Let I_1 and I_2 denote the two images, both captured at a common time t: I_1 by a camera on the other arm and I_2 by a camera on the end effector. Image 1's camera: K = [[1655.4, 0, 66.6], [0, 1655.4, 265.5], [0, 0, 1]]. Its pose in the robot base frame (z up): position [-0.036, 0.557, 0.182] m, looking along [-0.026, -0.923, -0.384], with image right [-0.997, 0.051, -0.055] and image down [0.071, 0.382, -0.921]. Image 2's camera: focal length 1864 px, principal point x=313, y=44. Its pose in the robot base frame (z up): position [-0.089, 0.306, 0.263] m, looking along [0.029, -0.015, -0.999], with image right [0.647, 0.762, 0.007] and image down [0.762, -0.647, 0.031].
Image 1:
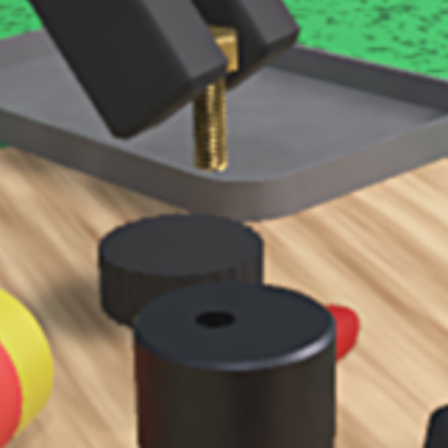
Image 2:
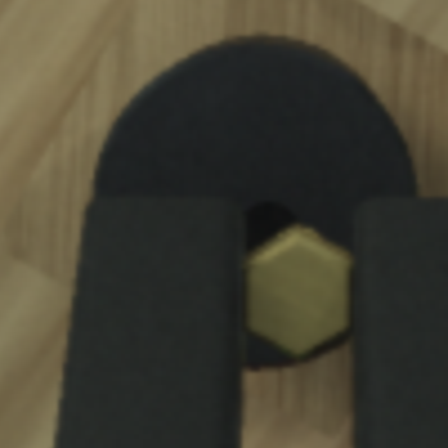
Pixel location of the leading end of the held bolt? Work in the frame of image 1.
x=210, y=165

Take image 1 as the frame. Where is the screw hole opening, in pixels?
x=215, y=319

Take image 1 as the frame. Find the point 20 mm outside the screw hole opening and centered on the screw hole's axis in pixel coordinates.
x=212, y=216

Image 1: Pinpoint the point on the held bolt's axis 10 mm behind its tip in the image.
x=209, y=110

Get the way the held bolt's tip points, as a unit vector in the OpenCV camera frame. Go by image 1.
[0.06, 0.92, 0.38]

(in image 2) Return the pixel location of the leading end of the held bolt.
x=298, y=257

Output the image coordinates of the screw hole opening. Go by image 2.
x=268, y=235

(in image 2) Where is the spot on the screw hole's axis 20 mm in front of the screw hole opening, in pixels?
x=265, y=261

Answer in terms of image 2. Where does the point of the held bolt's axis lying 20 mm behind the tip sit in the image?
x=298, y=291

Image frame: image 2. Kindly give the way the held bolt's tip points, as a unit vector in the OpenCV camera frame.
[-0.01, -0.03, 1.00]

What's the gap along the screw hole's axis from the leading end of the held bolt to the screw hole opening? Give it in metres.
0.0309 m

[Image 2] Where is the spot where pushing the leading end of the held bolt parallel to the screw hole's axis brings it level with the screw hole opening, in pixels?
x=298, y=217

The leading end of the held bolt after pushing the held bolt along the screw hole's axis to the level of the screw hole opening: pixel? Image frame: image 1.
x=214, y=328

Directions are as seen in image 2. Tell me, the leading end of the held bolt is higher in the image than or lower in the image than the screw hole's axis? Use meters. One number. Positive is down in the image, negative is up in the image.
-0.0020

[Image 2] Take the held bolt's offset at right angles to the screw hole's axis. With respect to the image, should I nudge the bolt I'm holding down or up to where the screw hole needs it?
down

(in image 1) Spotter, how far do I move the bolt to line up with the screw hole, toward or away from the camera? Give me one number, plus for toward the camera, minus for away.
-3.9 mm

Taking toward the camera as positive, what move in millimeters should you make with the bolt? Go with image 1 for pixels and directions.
-3.9 mm
